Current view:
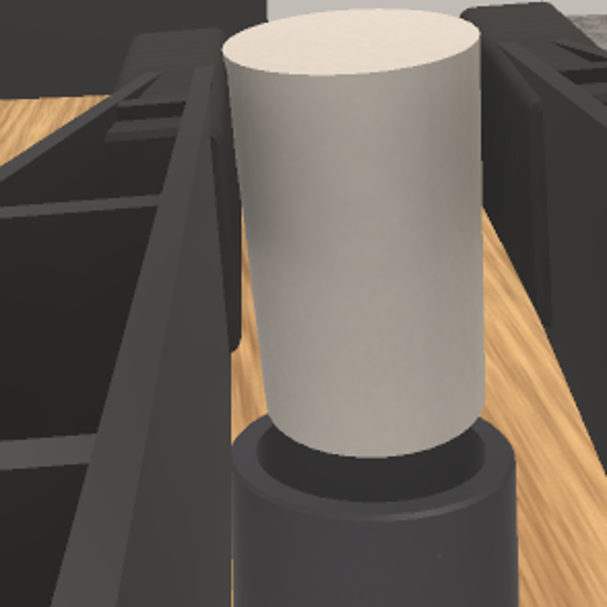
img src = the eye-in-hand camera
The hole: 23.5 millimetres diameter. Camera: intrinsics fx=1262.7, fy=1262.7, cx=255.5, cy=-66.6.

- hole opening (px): (370,447)
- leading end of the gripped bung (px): (374,394)
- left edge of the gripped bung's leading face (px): (266,398)
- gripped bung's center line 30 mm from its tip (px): (354,98)
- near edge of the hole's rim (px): (371,502)
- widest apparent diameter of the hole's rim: 230 px
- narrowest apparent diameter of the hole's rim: 100 px
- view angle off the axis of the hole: 66°
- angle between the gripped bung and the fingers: 90°
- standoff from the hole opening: 8 mm
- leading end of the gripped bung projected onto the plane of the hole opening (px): (377,472)
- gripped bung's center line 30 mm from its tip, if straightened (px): (365,88)
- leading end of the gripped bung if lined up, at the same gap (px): (368,372)
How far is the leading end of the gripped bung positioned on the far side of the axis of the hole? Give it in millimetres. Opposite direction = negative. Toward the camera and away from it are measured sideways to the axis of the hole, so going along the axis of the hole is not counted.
-6
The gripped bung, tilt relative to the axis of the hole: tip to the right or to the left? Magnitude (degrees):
right, 2°
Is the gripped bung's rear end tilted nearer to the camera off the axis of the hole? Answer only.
yes
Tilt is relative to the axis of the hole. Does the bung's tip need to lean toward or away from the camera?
It needs to lean toward the camera.
